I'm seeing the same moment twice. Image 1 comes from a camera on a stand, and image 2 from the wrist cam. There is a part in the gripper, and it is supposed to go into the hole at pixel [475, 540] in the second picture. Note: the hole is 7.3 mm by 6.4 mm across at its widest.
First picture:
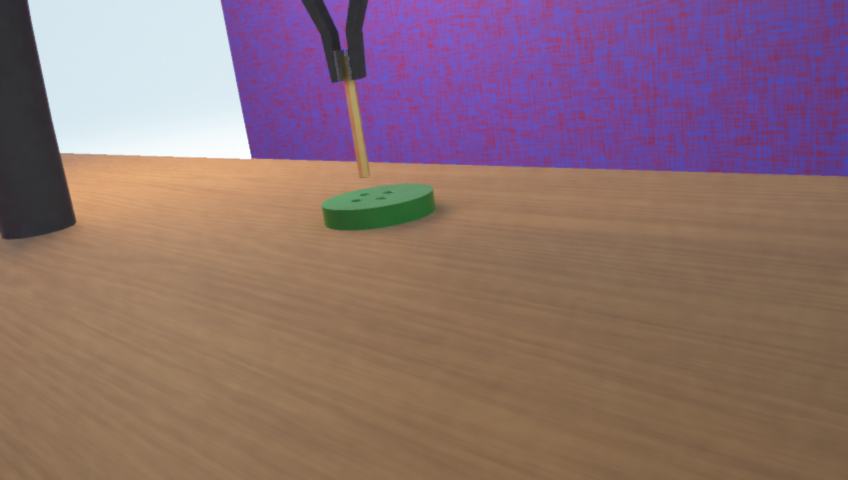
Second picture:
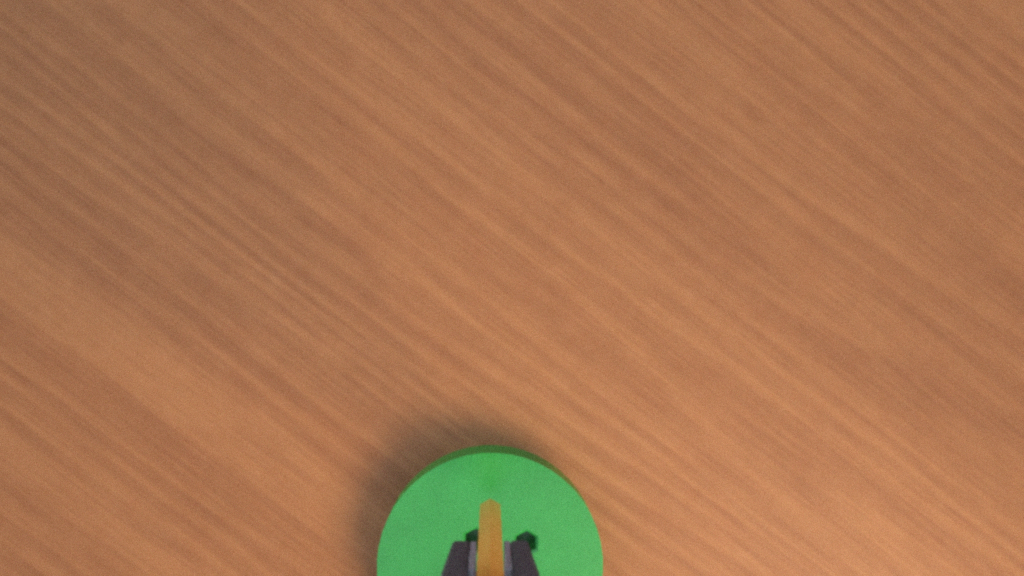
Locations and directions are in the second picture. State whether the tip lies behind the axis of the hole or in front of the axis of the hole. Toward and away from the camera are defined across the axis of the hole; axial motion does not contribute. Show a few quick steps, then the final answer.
The second picture: tip at x=490, y=509, hole at x=475, y=540
The first picture: tip at x=364, y=177, hole at x=381, y=198
Let g be the gap along the axis, d the offset away from the second picture's camera, and s the offset to the right in the second picture
s ≈ 4.3 mm
In the second picture it looks -8.9 mm out along the axis: 0.3 g + 0.95 d - 0.03 s = -8.9
In the first picture it looks 14.0 mm out along the axis: 0.98 g + 0.18 d + 0.05 s = 14.0
Solving: g = 16.7 mm, d = -14.5 mm
Answer: in front

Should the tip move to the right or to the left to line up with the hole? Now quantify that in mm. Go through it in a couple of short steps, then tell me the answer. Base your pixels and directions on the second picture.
Tip at x=490, y=509, hole at x=475, y=540
Gap along the axis ≈ 16.6 mm
Pushed straight in, it lands at x=490, y=495
Its miss has a component of 13.5 px to the right
Scale that way ≈ 3.16 px/mm
Offset = 13.5 / 3.16 = 4.3 mm
Answer: 4.3 mm left

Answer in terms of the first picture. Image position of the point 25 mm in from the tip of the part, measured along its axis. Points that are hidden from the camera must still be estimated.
x=358, y=136

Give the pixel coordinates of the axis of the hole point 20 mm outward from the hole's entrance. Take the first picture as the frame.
x=376, y=166

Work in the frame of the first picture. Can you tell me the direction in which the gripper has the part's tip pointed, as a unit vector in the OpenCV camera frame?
[0.14, 0.96, 0.25]

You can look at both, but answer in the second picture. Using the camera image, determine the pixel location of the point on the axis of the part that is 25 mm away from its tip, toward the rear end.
x=490, y=536

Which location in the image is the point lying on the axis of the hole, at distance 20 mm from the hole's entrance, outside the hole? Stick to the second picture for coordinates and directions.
x=473, y=562

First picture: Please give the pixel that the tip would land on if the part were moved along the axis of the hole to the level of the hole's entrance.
x=369, y=203
